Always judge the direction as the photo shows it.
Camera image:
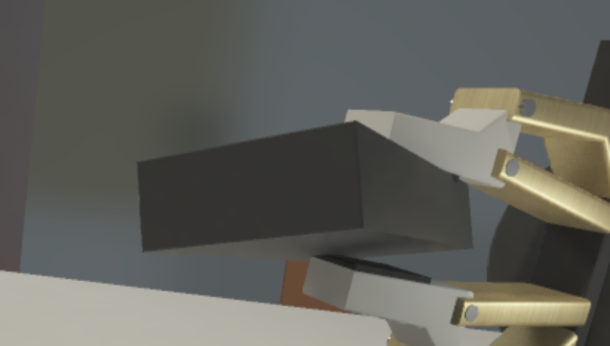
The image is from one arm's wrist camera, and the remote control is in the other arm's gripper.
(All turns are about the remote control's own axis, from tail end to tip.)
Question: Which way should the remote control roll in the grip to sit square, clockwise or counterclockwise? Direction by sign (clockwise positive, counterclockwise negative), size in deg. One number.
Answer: 19
